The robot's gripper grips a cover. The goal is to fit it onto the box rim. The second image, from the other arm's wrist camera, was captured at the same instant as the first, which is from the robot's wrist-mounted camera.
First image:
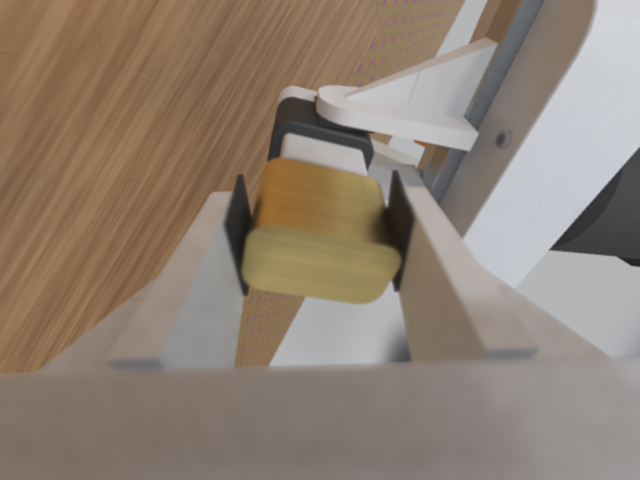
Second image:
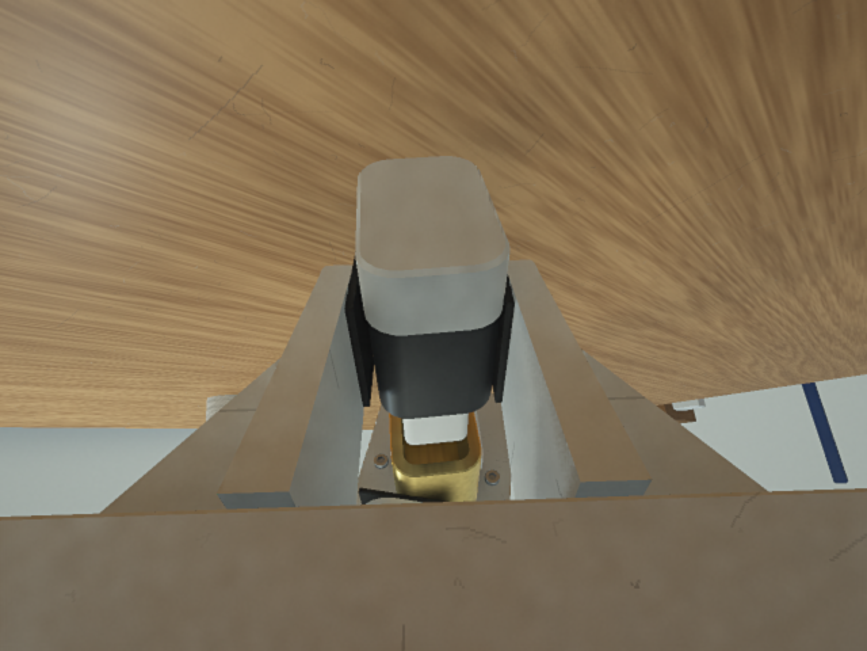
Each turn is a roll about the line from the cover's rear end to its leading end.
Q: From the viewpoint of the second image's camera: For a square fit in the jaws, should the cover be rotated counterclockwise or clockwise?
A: clockwise
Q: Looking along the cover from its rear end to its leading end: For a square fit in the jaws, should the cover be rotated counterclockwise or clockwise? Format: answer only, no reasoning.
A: counterclockwise
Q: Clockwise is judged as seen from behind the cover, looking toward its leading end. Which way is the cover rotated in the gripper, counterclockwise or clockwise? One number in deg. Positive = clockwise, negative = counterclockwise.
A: 16
